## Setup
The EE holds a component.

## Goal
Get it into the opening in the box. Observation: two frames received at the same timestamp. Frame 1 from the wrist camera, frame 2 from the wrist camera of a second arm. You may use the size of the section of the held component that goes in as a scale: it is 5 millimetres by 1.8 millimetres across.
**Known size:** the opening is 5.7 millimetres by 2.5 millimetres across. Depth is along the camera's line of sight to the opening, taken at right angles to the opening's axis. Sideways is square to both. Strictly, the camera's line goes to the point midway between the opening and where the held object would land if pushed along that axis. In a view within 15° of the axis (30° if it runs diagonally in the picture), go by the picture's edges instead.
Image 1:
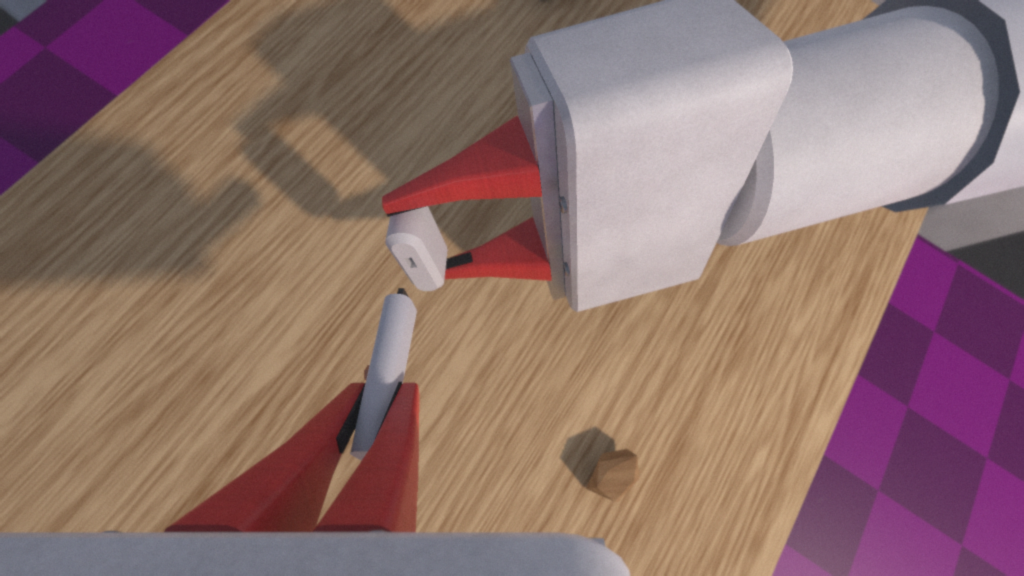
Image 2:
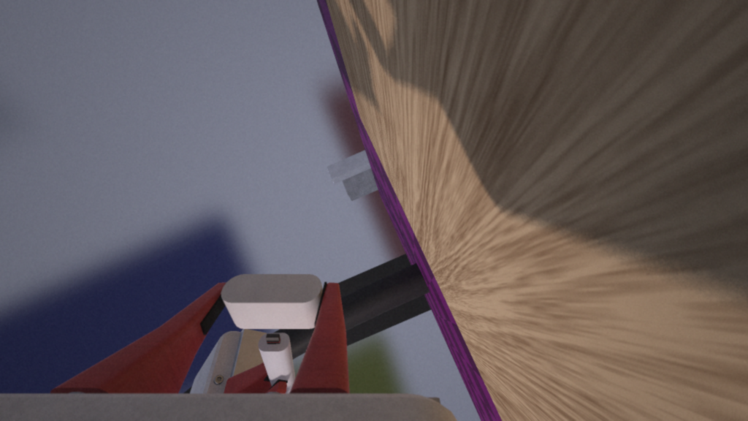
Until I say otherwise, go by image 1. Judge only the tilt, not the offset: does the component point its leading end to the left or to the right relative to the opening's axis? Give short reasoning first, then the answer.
Leading end at x=403, y=292
30 mm back along its center line: x=384, y=385
If it were straight, that would be at x=387, y=388
The difference has a component of 4.0 px to the left
At about 3.89 px/mm, that's 4.0 / 3.89 = 1.0 mm
Its tail end leans asin(1.0 / 30) = 2° that way, so its leading end points to the right
Answer: Right

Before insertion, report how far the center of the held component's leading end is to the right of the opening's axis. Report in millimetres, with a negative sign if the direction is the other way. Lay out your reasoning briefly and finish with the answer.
Leading end at x=403, y=292, opening at x=410, y=262
Gap along the axis ≈ 12.6 mm
Pushed straight in, it lands at x=409, y=259
Its miss has a component of 2.4 px to the left
Scale that way ≈ 3.16 px/mm
Offset = 2.4 / 3.16 = 0.8 mm
Answer: -0.8

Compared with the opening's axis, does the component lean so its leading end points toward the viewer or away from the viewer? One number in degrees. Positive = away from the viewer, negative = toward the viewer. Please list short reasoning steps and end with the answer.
Leading end at x=403, y=292
30 mm back along its center line: x=384, y=385
If it were straight, that would be at x=387, y=388
The difference has a component of 2.3 px toward the viewer
At about 1.12 px/mm, that's 2.3 / 1.12 = 2.1 mm
Its tail end leans asin(2.1 / 30) = 4° that way, so its leading end points away from the viewer
Answer: 4

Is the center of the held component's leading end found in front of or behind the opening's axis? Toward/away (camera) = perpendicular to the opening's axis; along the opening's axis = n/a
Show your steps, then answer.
Image 1: leading end at x=403, y=292, opening at x=410, y=262
Image 2: leading end at x=272, y=335, opening at x=271, y=316
Let g be the gap along the axis, d the offset away from image 1's camera, and s the offset to the right in image 1
s ≈ -0.8 mm
In image 1 it looks 9.4 mm out along the axis: 0.83 g + 0.56 d = 9.4
In image 2 it looks -1.9 mm across the axis (right is positive): 1.0 d - 0.1 s = -1.9
Solving: g = 12.7 mm, d = -2.0 mm
Answer: In front

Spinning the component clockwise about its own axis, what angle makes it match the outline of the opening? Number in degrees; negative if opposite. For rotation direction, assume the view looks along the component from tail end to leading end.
-3
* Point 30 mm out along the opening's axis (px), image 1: x=397, y=347
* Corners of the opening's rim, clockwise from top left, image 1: x=404, y=258, x=411, y=257, x=417, y=267, x=410, y=268
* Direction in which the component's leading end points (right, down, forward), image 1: [0.01, -0.81, 0.58]
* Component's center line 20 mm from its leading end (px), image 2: x=278, y=360
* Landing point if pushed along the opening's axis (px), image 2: x=265, y=317
